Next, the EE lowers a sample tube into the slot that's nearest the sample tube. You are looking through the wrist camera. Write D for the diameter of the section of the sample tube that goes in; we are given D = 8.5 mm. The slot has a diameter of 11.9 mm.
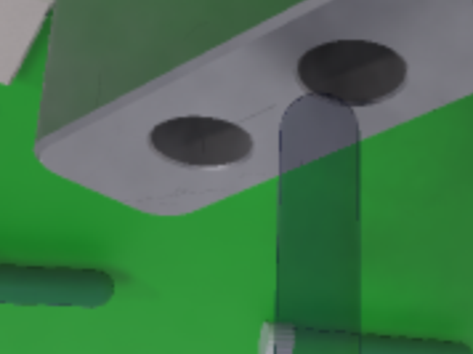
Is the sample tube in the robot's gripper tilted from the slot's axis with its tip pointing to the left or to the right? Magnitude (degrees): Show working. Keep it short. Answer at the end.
Tip at (320, 96)
20 mm back along its center line: (318, 274)
If it were straight, that would be at (320, 264)
The difference has a component of 2.9 px to the left
At about 10.0 px/mm, that's 2.9 / 10.0 = 0.3 mm
Its rear end leans asin(0.3 / 20) = 1° that way, so its tip points to the right
Answer: 1 deg right
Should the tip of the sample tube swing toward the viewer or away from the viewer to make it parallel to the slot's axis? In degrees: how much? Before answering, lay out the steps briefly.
Tip at (320, 96)
20 mm back along its center line: (318, 274)
If it were straight, that would be at (320, 264)
The difference has a component of 11.2 px away from the viewer
At about 4.02 px/mm, that's 11.2 / 4.02 = 2.8 mm
Its rear end leans asin(2.8 / 20) = 8° that way, so its tip points toward the viewer
Answer: 8 deg away
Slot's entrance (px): (352, 74)
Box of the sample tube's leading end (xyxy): [302, 88, 338, 104]
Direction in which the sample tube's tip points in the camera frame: [-0.04, -0.95, 0.30]
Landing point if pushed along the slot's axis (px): (320, 75)
